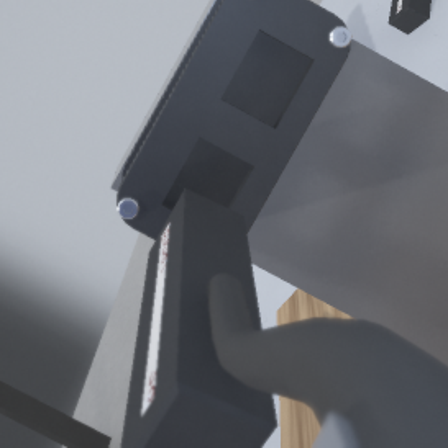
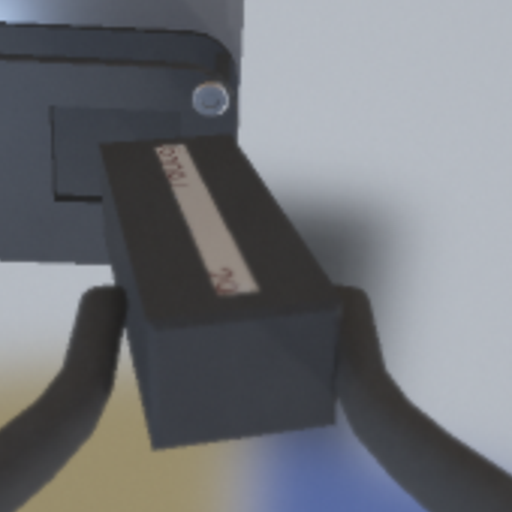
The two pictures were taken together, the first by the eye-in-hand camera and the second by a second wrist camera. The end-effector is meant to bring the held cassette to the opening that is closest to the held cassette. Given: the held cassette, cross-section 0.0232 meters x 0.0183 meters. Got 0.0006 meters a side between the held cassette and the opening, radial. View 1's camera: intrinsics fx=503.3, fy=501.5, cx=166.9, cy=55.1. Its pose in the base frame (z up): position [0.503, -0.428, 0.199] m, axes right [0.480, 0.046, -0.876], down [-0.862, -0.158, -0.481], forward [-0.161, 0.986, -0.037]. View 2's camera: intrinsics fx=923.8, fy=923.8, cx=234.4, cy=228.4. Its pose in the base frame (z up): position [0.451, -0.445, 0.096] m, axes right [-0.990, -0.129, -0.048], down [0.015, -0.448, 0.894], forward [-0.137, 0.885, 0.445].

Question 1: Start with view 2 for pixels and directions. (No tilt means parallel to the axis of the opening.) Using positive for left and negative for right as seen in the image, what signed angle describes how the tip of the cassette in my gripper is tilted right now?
11.7°
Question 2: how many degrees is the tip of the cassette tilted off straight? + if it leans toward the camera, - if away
-4.6°
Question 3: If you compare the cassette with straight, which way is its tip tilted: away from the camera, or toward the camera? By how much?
Away from the camera, 4.6 degrees
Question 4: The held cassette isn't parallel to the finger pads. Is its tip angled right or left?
left
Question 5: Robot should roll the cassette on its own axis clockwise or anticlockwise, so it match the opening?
clockwise
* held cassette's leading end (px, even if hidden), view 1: (195, 232)
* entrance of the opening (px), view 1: (207, 185)
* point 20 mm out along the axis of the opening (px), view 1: (215, 208)
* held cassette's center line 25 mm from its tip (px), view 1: (195, 295)
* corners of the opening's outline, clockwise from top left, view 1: (199, 136), (254, 166), (216, 234), (161, 204)
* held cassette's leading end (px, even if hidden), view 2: (166, 185)
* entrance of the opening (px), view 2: (115, 157)
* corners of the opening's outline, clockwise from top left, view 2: (49, 105), (181, 111), (178, 206), (53, 201)
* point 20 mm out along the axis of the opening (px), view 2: (102, 201)
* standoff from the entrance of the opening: 13.1 mm
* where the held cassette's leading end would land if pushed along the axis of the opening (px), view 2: (170, 157)
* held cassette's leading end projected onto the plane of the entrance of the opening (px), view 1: (192, 215)
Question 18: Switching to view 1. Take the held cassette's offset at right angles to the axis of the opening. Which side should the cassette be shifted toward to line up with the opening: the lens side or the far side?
the lens side
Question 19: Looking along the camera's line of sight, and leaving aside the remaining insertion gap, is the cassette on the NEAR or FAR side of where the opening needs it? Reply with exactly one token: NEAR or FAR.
FAR
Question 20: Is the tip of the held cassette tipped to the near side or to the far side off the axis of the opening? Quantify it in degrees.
10.7° to the near side
